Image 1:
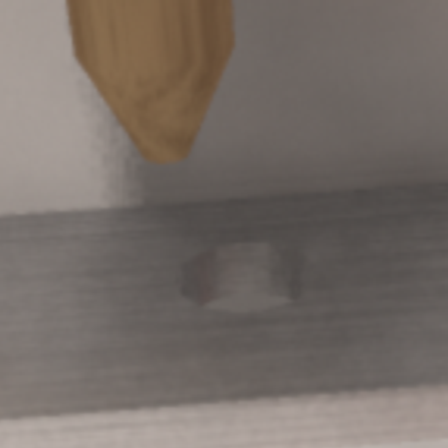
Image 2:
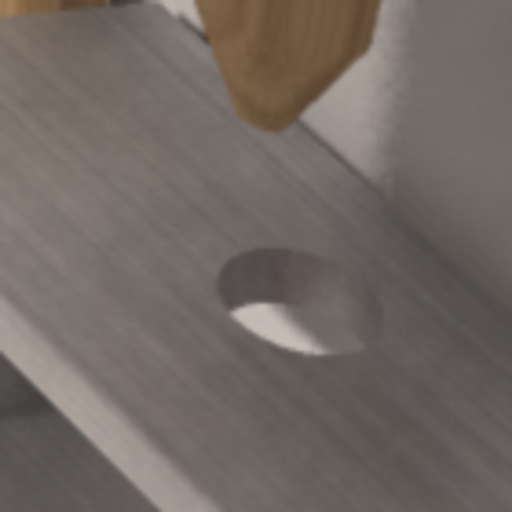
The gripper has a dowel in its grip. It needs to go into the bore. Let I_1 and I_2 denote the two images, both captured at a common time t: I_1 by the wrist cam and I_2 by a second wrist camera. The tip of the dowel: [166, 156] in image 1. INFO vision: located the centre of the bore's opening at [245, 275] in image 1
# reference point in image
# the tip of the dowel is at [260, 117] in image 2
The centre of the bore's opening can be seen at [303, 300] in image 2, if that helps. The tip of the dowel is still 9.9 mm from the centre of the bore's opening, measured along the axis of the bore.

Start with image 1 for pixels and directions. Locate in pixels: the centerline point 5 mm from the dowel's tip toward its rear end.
[158, 80]
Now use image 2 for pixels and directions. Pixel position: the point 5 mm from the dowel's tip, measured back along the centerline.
[274, 37]
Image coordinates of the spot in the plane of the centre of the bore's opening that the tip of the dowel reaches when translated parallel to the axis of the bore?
[248, 255]
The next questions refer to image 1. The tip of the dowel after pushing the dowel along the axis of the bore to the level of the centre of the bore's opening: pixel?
[181, 283]
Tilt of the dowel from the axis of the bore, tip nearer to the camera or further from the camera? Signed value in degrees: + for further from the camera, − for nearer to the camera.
-5.3
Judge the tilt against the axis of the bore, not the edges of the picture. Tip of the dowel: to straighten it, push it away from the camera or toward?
Away
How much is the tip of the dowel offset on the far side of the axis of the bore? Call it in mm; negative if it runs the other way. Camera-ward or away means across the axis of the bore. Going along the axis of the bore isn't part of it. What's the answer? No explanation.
-0.4
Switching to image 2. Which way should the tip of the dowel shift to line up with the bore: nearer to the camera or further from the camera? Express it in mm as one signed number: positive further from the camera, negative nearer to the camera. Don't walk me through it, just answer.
-3.7
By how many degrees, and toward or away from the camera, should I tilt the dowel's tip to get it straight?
3.2 degrees, away from the camera.
